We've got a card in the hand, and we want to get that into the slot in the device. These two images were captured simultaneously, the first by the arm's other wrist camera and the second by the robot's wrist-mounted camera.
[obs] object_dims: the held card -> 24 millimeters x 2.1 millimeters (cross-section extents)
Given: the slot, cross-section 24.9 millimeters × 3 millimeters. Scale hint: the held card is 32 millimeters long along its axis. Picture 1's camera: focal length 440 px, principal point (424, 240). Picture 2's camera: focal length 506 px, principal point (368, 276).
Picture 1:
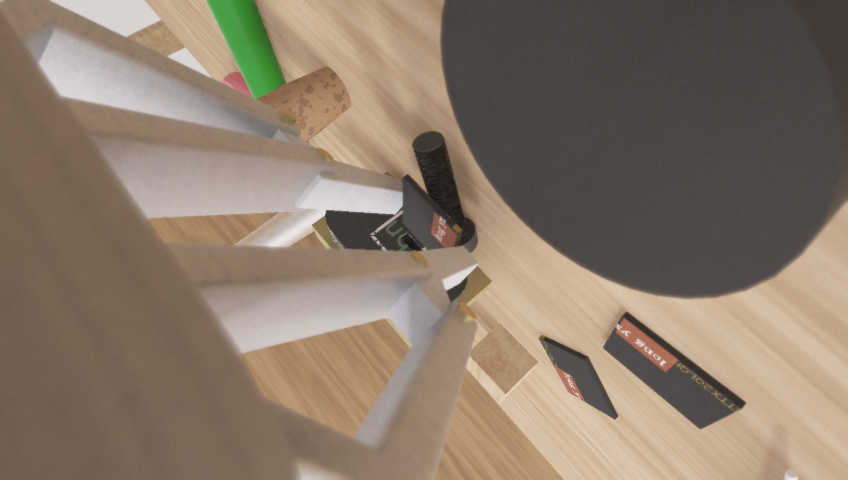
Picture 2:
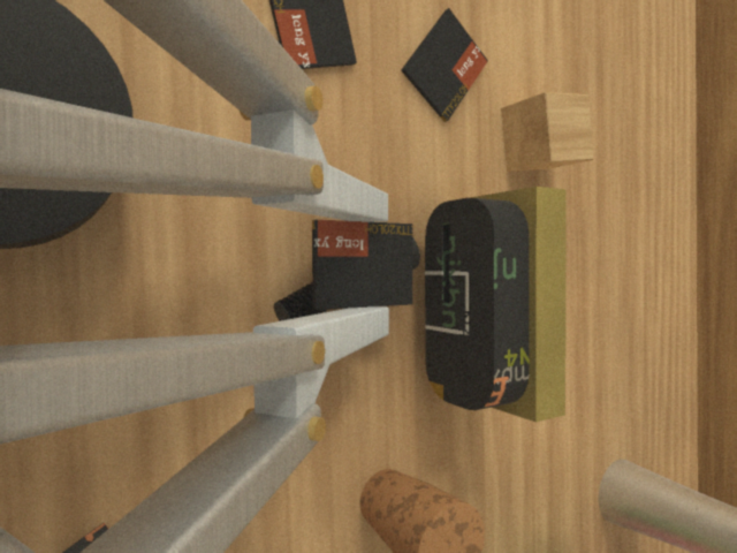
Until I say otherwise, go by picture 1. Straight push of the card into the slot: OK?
Yes. It's lined up and straight, so slide it straight in.
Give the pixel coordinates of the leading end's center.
(426, 244)
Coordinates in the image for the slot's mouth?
(425, 257)
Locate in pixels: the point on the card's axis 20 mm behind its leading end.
(429, 220)
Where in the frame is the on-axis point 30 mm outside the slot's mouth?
(429, 225)
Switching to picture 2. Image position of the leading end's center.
(411, 264)
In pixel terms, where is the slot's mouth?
(445, 264)
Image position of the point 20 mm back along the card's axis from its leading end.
(352, 264)
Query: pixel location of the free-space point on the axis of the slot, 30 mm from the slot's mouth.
(363, 264)
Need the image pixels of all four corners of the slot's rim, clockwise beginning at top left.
(442, 224), (448, 223), (449, 304), (442, 303)
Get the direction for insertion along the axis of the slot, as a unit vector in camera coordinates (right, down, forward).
[0.86, -0.02, 0.52]
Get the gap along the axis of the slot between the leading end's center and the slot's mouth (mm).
13.5 mm
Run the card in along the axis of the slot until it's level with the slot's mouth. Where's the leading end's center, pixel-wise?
(446, 264)
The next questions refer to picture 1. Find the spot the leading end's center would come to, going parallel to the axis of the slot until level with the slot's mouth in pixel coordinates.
(424, 258)
